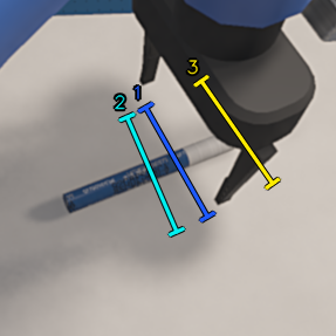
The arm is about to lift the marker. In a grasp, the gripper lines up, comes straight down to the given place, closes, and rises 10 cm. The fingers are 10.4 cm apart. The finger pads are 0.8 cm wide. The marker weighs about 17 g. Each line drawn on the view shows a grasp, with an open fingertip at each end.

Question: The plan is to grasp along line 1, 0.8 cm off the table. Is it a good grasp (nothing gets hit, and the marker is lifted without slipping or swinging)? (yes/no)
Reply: yes
